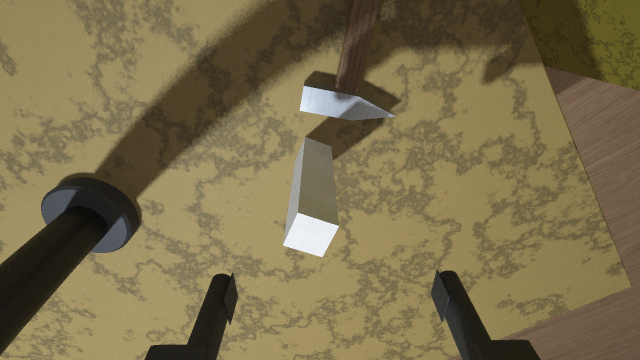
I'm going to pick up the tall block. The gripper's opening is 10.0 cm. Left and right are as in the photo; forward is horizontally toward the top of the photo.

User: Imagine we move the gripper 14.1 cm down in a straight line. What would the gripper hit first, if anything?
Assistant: The tall block
